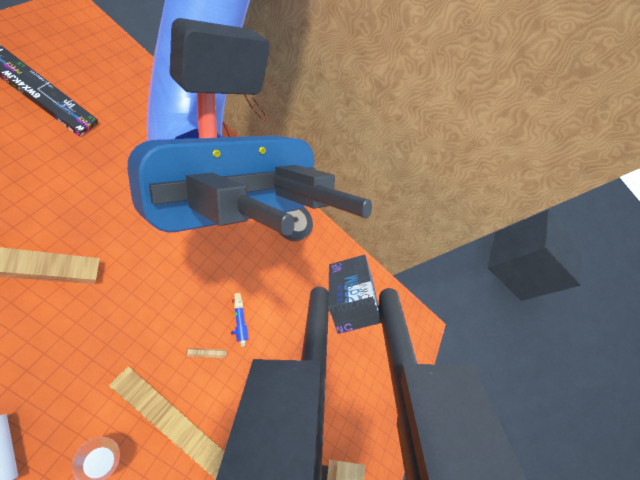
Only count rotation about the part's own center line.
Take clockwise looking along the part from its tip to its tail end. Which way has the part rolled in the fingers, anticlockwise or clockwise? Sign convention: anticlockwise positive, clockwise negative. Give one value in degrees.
-18
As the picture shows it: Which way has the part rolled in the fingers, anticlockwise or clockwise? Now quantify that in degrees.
anticlockwise, 18°
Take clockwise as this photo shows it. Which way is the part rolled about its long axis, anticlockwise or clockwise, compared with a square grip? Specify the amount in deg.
anticlockwise, 18°
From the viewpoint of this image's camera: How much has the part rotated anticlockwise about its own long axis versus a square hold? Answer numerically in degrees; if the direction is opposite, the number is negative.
18
